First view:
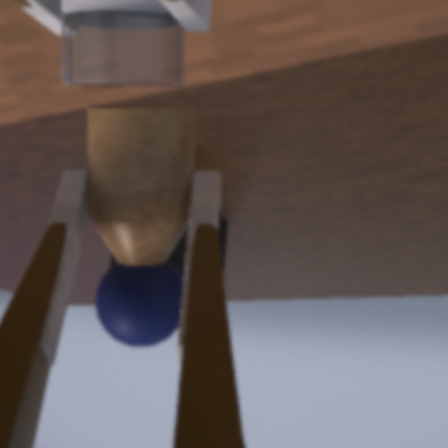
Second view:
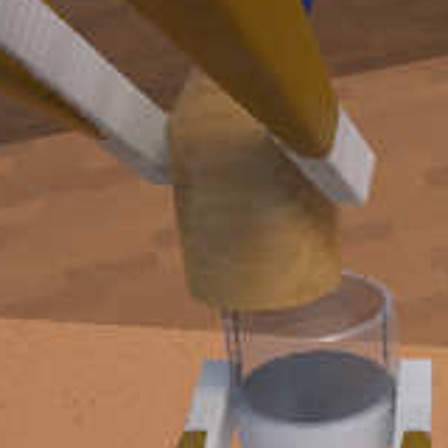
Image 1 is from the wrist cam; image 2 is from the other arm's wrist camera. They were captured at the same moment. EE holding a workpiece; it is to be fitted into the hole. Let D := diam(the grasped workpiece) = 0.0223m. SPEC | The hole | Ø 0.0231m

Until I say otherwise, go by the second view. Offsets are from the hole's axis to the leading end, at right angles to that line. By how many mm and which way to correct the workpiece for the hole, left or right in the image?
6 mm right

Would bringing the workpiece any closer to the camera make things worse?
Yes

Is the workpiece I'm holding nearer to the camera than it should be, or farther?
It's nearer than it should be.
